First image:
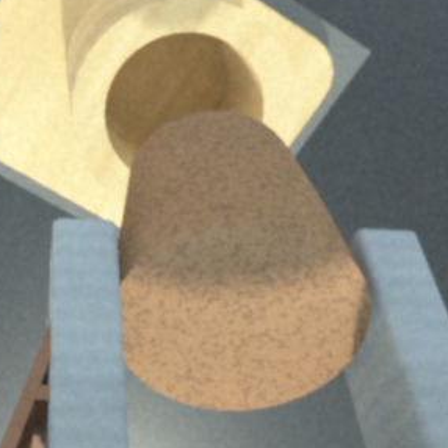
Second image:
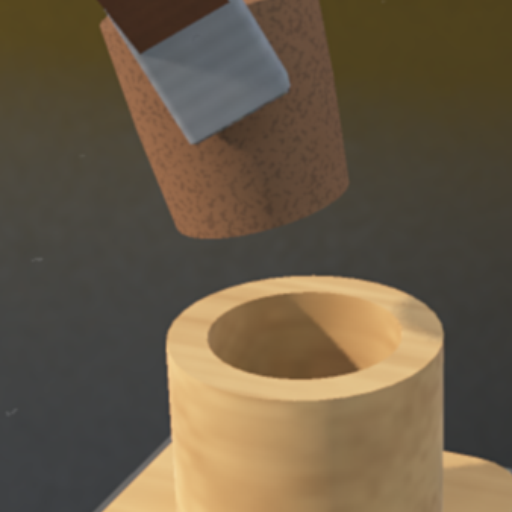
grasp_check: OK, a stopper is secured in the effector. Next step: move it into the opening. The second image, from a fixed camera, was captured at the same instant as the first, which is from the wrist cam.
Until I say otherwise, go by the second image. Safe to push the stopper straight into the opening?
Not yet. Swing the stopper's tail end 12.6 degrees to the right and 3.5 degrees toward the viewer, pivoting on its leading end. Shift the stopper 6 mm to the right and 1 mm away from the viewer. Then guide it straight in.
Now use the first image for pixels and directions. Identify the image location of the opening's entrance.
[184, 112]
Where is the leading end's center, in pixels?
[210, 183]
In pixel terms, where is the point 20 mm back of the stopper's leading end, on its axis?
[226, 259]
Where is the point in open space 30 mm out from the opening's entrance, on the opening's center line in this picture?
[218, 162]
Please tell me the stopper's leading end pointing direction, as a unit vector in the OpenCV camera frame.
[0.05, -0.50, 0.86]
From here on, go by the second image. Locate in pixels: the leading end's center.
[262, 202]
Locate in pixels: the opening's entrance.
[304, 333]
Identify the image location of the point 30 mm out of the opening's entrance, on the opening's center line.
[299, 155]
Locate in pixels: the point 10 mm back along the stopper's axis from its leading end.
[245, 141]
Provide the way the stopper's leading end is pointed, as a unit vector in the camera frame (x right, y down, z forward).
[0.24, 0.93, 0.27]
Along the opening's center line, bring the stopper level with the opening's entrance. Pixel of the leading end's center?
[267, 338]
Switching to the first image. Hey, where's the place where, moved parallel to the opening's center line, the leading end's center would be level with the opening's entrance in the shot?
[186, 142]
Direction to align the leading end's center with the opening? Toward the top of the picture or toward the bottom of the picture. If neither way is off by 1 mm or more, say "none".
up
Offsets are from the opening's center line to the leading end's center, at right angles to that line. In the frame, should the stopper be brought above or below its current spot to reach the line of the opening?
Above
